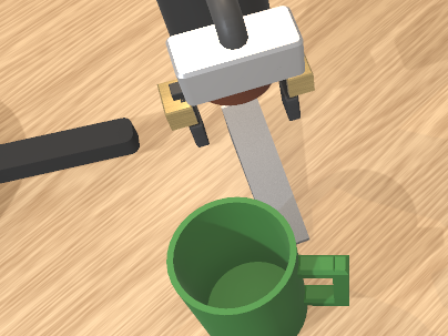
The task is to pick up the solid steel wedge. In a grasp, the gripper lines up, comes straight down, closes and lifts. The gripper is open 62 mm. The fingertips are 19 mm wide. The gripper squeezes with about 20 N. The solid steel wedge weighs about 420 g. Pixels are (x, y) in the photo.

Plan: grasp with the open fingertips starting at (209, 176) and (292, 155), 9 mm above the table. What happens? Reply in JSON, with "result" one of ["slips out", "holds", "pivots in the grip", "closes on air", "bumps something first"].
{"result": "holds"}
